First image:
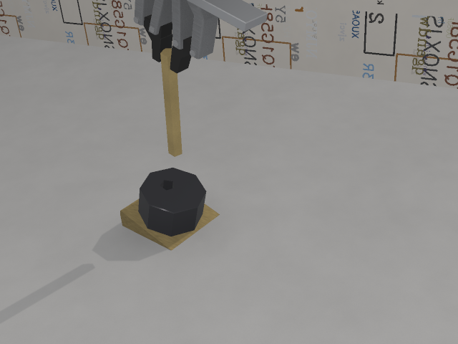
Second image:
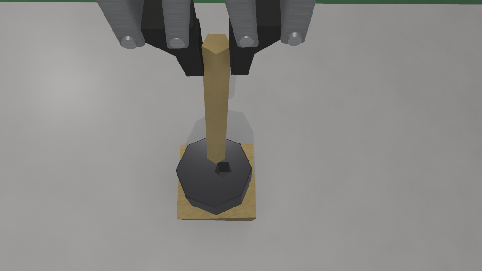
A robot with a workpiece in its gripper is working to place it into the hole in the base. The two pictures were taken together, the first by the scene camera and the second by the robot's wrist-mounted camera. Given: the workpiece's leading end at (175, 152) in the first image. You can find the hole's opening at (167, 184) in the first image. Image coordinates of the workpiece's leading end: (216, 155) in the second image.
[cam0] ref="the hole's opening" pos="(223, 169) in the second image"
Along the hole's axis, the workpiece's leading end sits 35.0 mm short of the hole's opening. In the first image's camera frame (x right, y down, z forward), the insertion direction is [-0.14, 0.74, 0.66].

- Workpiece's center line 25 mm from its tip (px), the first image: (173, 127)
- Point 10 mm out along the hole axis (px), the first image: (168, 175)
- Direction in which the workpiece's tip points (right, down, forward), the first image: [-0.01, 0.72, 0.70]
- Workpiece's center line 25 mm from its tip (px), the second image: (216, 134)
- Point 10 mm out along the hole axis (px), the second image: (222, 164)
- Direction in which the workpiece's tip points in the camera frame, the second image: [-0.07, 0.51, 0.86]
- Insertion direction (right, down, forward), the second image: [0.00, 0.40, 0.92]
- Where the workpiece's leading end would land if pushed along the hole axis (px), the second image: (219, 172)
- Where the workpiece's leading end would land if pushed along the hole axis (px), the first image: (172, 184)

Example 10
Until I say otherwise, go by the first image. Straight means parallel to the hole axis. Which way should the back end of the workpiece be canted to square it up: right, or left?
It should be canted right.

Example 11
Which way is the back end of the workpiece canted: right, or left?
It's canted left.

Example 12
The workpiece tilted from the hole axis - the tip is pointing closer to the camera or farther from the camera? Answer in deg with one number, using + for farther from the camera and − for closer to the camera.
3

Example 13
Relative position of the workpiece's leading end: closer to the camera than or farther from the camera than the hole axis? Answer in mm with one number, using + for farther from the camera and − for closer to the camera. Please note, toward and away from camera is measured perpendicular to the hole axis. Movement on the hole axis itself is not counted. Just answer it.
0.7

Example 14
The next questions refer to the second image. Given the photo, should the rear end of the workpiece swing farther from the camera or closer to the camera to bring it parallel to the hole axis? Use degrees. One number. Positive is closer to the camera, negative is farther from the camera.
6

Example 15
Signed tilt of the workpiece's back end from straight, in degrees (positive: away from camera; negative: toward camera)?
+6°
